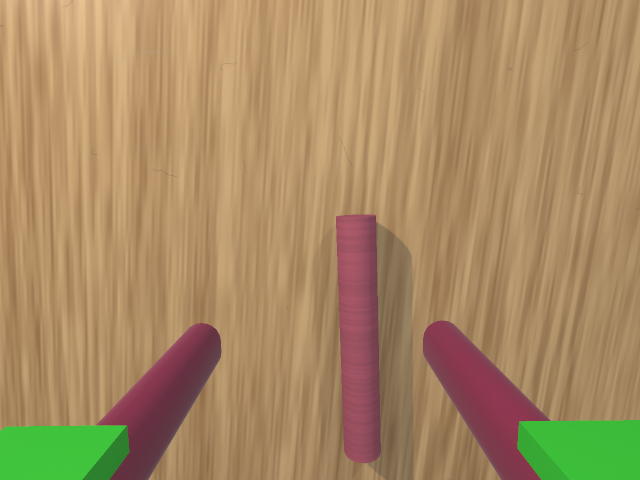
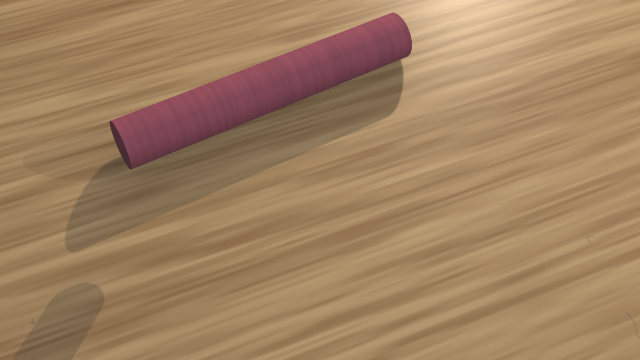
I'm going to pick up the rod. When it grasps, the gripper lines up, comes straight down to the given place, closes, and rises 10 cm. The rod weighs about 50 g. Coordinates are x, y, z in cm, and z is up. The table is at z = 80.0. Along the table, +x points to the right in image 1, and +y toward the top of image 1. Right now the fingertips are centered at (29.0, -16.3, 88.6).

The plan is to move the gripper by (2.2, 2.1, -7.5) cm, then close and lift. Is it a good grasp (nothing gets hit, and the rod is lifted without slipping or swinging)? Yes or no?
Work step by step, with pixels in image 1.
Open fingertips: (294, 254) and (424, 253)
Their height above the table: 1.1 cm
Way in: clear.
The fingers overlap it by 1.2 cm from their tips.
Width at the pads: 2.1 cm
Once gripped, the pads press on it head-on.
Weight: about 50 g
Center of mass: (359, 338), 5.0 cm horizontally from the middle of where it's gripped
The pads can hold that.
Answer: Yes
